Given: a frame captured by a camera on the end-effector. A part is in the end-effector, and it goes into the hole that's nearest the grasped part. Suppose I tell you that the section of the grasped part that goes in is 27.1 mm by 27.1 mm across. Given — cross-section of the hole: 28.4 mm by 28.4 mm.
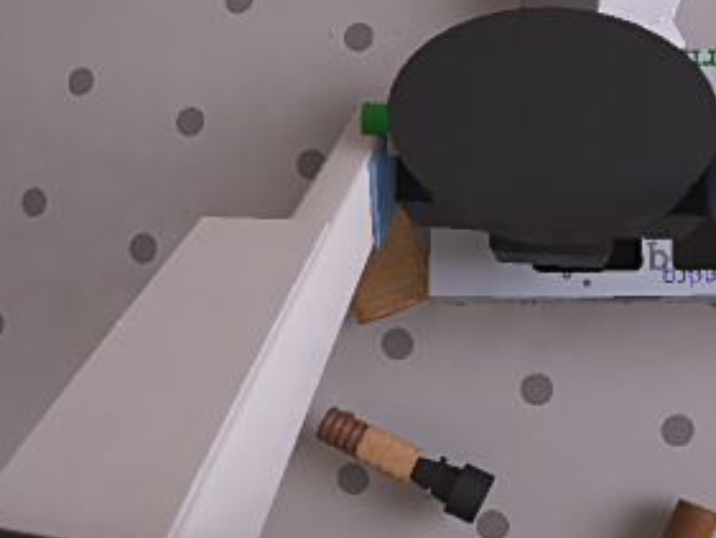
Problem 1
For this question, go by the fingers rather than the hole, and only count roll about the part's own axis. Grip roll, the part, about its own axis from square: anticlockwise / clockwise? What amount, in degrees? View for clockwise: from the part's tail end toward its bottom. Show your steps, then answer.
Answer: Across its bottom, its midline runs from [501, 208] to [605, 213]
Square in the fingers, that would run from [501, 211] to [605, 211]
So it's rolled about 3° clockwise
Answer: 3° clockwise

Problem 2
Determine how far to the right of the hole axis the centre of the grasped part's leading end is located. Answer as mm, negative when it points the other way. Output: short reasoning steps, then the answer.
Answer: Bottom at [553, 211], hole at [586, 217]
Gap along the axis ≈ 10.5 mm
Pushed straight in, it lands at [553, 217]
Its miss has a component of 33.2 px to the left
Scale that way ≈ 3.89 px/mm
Offset = 33.2 / 3.89 = 8.5 mm
Answer: -8.5

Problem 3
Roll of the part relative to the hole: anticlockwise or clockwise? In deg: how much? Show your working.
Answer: Across its bottom, its midline runs from [501, 208] to [605, 213]
Matched to the hole, that would run from [501, 211] to [605, 211]
So it's rolled about 3° clockwise
Answer: 3° clockwise

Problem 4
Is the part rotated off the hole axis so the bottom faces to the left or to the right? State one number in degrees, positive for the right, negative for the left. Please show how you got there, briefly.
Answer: Bottom at [553, 211]
50 mm back along its center line: [553, 175]
If it were straight, that would be at [553, 175]
The difference has a component of 0.0 px to the left
At about 5.0 px/mm, that's 0.0 / 5.0 = 0.0 mm
Its tail end leans asin(0.0 / 50) = 0° that way
Answer: 0

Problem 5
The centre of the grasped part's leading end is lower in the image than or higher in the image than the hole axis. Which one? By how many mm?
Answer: 0.1 mm higher

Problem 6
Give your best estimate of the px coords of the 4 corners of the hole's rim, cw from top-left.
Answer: [531, 163], [640, 163], [642, 271], [531, 272]
